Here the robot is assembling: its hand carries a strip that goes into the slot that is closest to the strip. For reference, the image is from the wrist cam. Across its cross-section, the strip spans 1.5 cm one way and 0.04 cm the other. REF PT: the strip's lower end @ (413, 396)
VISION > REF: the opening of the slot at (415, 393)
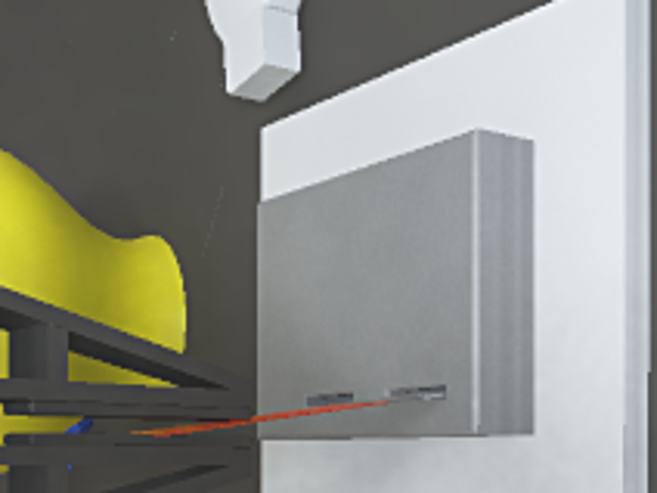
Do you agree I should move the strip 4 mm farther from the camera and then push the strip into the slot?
No. Swing the strip's tail end 8.5 degrees up in the image and 4.9 degrees farther from the camera, pivoting on its leading end. Then make that move, and slide it straight in.
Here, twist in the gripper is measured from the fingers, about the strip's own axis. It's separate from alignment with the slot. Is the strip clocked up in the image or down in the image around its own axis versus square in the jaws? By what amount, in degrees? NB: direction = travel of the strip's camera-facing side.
up, 0.3 degrees
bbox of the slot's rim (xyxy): [386, 386, 445, 401]
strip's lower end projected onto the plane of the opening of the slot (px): (429, 397)
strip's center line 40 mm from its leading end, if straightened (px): (151, 385)
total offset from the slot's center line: 4 mm
